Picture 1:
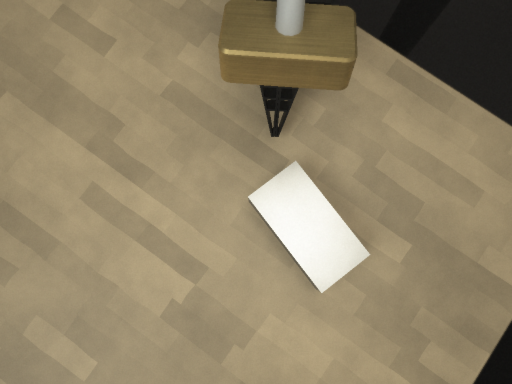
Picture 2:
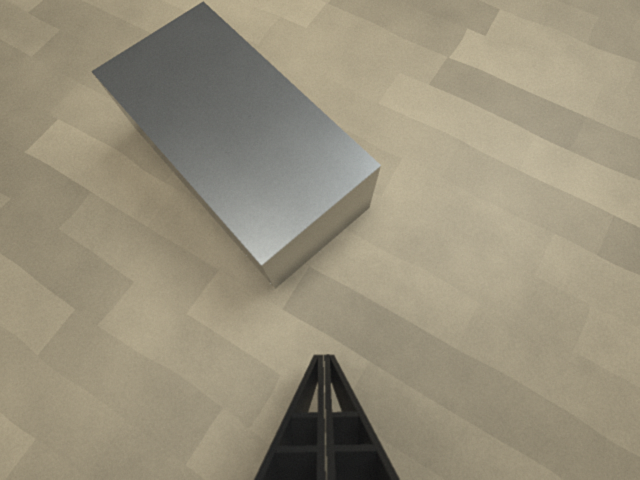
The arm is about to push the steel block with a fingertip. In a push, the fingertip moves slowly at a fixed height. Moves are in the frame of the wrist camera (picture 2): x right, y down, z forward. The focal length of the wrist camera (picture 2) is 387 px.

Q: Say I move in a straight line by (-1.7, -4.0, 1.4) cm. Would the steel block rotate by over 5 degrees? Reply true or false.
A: false
